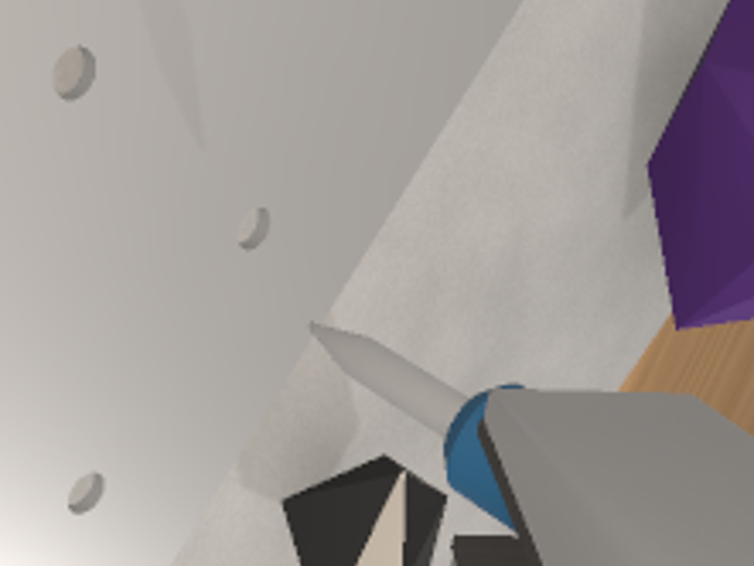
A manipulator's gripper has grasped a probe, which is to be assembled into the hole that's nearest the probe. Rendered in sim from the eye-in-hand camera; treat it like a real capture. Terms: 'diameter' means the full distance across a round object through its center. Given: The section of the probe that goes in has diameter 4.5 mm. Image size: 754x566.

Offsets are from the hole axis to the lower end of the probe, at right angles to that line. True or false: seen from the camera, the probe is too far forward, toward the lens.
False
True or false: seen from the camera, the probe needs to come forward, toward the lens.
True
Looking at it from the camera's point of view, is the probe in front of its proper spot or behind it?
behind
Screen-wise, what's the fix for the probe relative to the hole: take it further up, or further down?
Take it further up on the screen.
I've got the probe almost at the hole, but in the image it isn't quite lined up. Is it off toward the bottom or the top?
bottom
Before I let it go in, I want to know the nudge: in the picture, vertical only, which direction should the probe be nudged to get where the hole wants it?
Up
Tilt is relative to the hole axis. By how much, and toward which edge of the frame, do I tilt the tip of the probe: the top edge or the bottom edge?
3° toward the bottom edge
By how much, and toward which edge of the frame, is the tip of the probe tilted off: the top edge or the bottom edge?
3° toward the top edge
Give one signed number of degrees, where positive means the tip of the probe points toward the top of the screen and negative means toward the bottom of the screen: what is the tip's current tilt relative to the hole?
3
